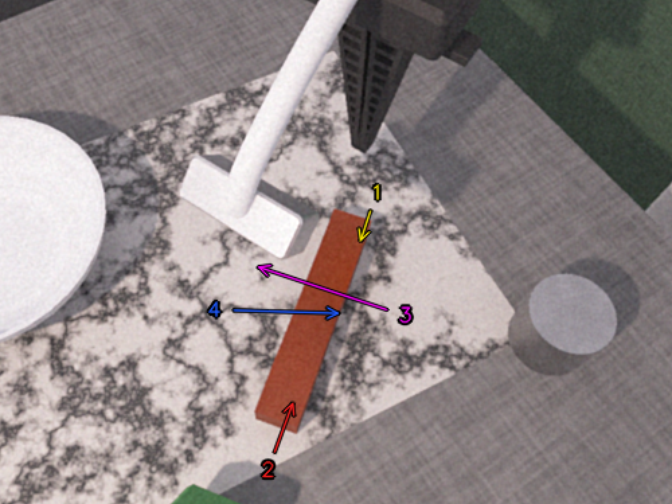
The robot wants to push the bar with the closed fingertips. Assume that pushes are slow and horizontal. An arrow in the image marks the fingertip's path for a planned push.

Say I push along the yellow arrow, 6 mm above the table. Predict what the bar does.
It slides along with almost no turn.
